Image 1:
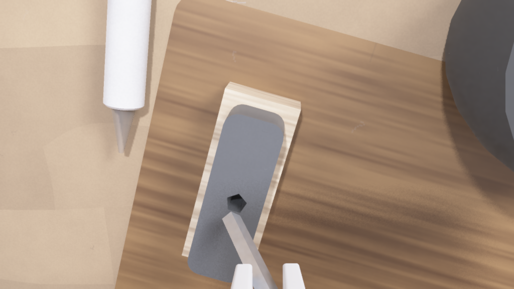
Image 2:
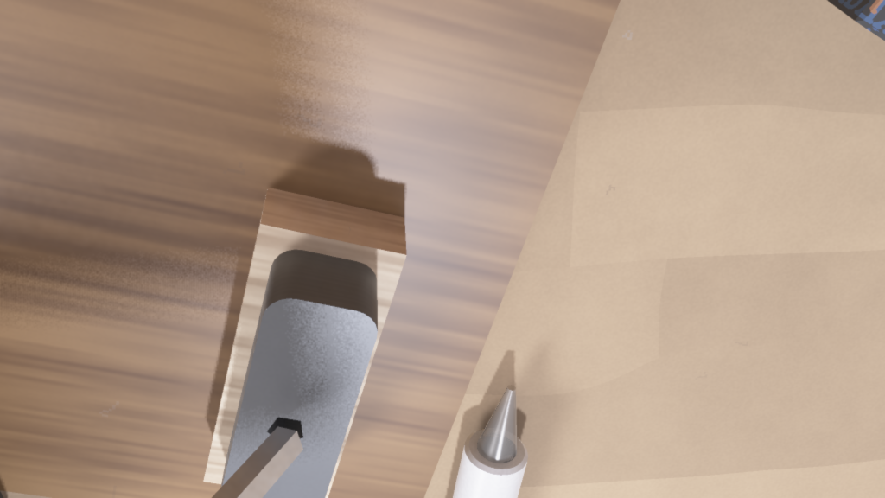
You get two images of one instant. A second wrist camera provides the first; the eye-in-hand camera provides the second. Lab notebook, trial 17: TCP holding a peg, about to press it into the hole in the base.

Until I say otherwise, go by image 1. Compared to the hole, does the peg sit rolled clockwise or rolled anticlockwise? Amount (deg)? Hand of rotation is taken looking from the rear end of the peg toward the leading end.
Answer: anticlockwise, 16°
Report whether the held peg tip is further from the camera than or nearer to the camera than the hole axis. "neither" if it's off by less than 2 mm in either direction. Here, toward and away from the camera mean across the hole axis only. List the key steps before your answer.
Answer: Image 1: leading end at [230, 219], hole at [236, 203]
Image 2: leading end at [288, 440], hole at [286, 430]
Let g be the gap along the axis, d the offset away from image 1's camera, and s the offset to the right in image 1
s ≈ -0.3 mm
In image 1 it looks 5.9 mm out along the axis: 0.4 g + 0.92 d = 5.9
In image 2 it looks 1.8 mm out along the axis: 0.7 g - 0.71 d - 0.08 s = 1.8
Solving: g = 6.3 mm, d = 3.7 mm
=> further
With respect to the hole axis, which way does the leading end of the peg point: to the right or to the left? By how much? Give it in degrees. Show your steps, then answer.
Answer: Leading end at [230, 219]
30 mm back along its center line: [257, 273]
If it were straight, that would be at [218, 260]
The difference has a component of 40.7 px to the right
At about 3.26 px/mm, that's 40.7 / 3.26 = 12.5 mm
Its rear end leans asin(12.5 / 30) = 25° that way, so its leading end points to the left
=> left, 25°
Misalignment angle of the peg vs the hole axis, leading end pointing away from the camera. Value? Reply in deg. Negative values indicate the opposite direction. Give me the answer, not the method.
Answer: -5
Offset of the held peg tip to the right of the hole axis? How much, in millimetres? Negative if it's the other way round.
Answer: -0.3
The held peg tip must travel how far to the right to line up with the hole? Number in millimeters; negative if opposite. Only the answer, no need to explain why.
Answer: +0.3
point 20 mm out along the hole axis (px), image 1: [229, 226]
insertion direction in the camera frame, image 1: [0.07, -0.28, 0.96]
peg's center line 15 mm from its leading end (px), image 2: [249, 483]
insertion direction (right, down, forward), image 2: [-0.06, -0.54, 0.84]
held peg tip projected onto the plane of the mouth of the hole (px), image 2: [291, 417]
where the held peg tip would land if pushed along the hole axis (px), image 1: [232, 211]
